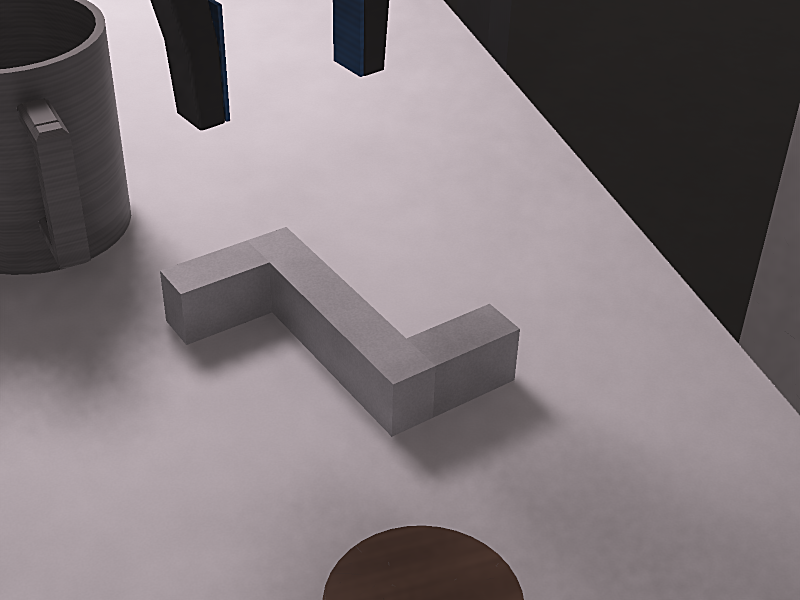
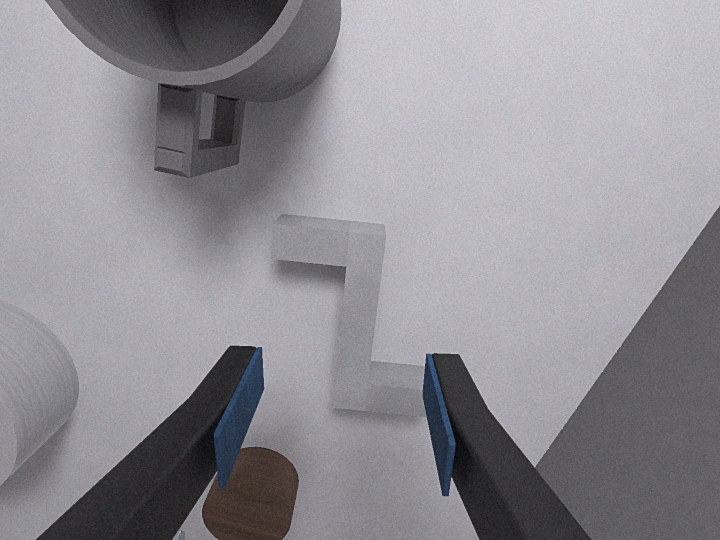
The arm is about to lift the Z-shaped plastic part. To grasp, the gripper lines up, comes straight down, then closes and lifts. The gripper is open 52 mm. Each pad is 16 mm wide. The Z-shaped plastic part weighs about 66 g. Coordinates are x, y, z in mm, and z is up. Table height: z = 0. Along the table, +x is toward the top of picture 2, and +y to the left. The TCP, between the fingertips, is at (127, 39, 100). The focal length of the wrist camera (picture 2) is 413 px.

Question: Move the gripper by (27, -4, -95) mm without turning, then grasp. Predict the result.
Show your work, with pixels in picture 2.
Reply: Open fingertips: (310, 221) and (410, 225)
Their height above the table: 4 mm
Way in: a finger hits the Z-shaped plastic part at (302, 245).
Answer: A finger hits the Z-shaped plastic part on the way in.

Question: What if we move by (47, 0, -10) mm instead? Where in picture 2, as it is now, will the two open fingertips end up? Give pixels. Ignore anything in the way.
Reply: (259, 219) and (427, 225)

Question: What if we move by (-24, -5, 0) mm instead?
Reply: (284, 429) and (436, 435)
